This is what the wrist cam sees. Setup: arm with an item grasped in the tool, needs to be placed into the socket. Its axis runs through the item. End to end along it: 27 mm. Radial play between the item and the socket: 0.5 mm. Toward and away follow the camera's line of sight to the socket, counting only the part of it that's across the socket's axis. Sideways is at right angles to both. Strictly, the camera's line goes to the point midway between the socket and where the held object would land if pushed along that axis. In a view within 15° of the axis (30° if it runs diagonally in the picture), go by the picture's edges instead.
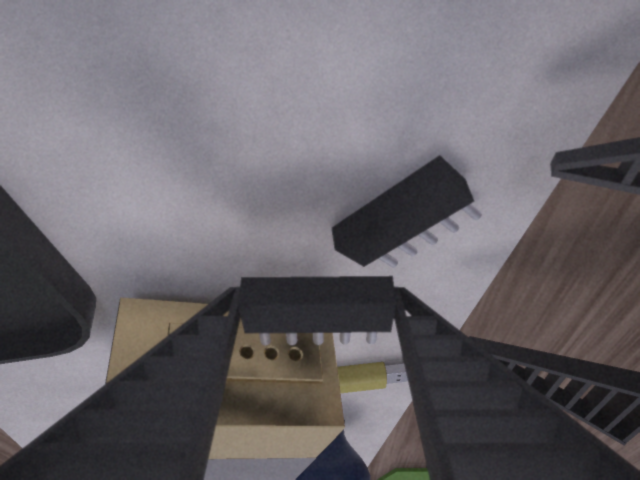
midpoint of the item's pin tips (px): (318, 340)
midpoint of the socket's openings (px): (247, 351)
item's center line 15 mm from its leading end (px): (317, 313)
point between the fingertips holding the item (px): (317, 294)
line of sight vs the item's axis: 29°
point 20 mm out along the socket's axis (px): (260, 320)
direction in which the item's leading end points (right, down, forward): [0.01, 0.66, 0.75]
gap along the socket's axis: 16.6 mm
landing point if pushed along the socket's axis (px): (303, 364)
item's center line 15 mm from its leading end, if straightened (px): (334, 315)
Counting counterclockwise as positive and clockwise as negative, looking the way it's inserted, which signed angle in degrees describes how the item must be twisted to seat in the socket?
6°
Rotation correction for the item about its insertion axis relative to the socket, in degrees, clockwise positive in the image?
-6
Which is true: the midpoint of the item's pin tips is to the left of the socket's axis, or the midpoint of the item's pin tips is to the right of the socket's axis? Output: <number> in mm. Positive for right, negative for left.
17.9
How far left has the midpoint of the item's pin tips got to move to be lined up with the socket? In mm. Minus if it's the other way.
17.9
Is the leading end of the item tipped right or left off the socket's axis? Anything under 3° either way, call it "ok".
right
